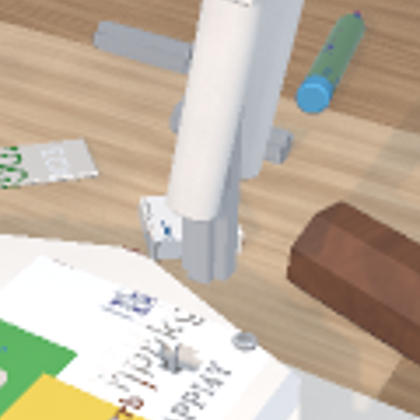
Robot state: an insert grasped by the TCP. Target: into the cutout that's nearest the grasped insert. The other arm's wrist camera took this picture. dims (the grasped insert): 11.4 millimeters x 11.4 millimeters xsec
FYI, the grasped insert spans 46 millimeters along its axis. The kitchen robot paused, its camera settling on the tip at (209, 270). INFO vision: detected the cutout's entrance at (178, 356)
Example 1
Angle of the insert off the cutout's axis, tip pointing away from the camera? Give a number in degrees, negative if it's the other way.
0

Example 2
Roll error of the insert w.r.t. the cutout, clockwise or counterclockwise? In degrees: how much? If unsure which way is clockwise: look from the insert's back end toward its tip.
Can't tell exactly from this view: probably between 20° clockwise and 8° counterclockwise. A closer look or another angle would help.

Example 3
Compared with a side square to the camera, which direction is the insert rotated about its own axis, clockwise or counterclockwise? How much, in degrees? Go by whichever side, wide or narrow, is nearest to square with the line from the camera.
Unclear from this view: somewhere between 39° clockwise and 10° clockwise. I'd look again from closer, or from another side.

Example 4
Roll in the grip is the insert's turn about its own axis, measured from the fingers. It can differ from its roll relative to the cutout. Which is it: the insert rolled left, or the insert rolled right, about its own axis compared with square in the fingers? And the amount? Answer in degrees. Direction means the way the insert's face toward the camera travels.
Hard to tell from this view: somewhere between 18° left and 10° right. A closer look or another angle would help.

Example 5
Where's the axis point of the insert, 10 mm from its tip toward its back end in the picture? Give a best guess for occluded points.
(209, 235)

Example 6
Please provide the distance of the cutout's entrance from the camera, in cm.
27.4 cm

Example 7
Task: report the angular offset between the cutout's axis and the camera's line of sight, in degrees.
49

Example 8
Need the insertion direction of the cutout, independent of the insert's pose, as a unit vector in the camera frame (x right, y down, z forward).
[0.03, 0.74, 0.67]

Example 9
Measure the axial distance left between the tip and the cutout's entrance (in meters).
0.0280

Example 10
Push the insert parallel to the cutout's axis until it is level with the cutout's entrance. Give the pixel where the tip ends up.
(198, 358)
